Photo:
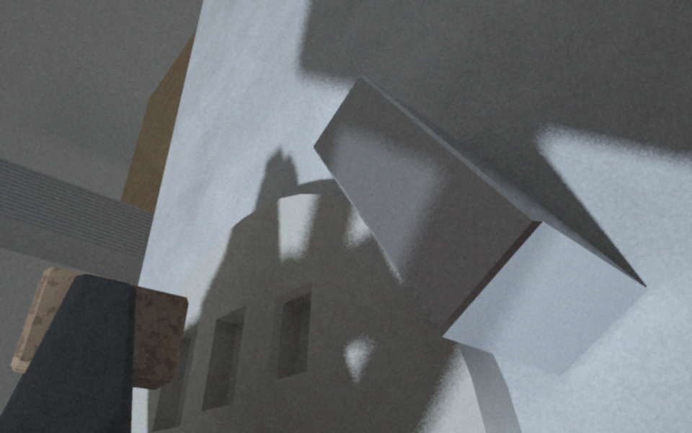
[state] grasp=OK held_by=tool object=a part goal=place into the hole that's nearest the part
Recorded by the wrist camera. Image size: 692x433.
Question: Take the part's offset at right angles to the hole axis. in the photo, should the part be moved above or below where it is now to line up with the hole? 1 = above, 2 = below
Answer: 1
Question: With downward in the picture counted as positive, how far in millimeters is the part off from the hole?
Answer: +8 mm
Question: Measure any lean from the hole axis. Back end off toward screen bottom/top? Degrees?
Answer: Toward screen bottom, 2°
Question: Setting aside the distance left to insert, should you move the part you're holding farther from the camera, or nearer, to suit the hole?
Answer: Farther
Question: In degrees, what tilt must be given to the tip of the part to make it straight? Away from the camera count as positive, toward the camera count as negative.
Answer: +5°
